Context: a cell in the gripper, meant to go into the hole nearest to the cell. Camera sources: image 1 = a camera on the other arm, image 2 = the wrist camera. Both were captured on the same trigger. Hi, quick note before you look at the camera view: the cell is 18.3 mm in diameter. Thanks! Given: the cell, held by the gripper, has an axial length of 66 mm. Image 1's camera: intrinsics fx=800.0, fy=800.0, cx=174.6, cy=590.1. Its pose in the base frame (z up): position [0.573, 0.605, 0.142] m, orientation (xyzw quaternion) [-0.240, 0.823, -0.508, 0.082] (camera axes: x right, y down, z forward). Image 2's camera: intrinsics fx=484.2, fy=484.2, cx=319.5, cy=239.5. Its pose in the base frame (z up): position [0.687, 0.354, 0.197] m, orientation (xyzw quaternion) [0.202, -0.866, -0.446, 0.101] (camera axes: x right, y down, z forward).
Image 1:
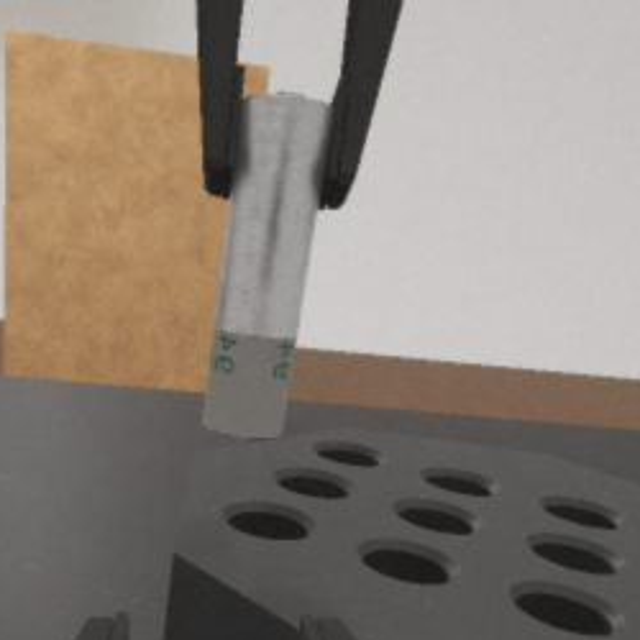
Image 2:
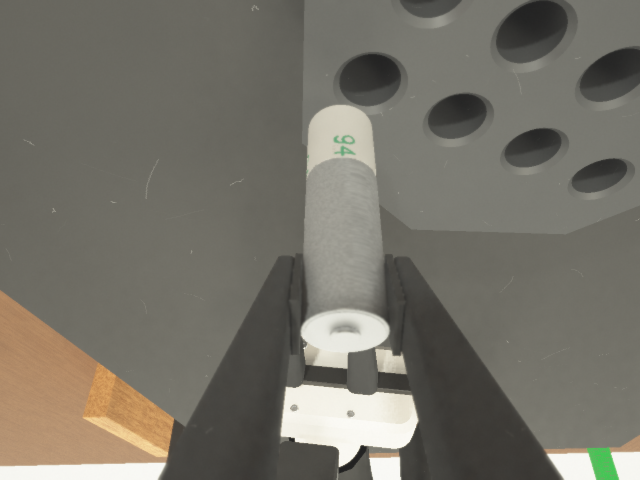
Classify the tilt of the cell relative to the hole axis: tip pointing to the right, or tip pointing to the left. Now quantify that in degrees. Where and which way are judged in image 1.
Right, 1°
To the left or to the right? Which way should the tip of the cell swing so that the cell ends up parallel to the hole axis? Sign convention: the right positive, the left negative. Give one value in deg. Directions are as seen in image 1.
-1
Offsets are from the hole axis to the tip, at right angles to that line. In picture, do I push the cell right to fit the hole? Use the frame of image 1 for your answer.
Yes
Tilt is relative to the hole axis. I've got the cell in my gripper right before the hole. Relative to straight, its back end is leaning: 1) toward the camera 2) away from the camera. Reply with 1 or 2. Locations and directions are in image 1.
2
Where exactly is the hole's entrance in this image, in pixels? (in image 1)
[269, 519]
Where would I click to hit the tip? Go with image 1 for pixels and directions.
[241, 429]
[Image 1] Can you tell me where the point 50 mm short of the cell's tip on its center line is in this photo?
[276, 187]
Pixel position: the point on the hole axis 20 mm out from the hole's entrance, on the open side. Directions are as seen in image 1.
[283, 440]
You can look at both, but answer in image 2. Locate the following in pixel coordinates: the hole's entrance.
[370, 85]
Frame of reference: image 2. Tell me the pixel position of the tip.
[340, 130]
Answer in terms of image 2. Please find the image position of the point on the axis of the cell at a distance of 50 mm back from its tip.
[343, 273]
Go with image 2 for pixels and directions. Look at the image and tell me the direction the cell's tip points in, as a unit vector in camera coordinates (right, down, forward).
[0.01, -0.78, 0.63]
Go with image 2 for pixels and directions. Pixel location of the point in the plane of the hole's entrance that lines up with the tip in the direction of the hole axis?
[338, 84]
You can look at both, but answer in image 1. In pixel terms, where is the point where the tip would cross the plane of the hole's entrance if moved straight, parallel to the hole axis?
[228, 514]
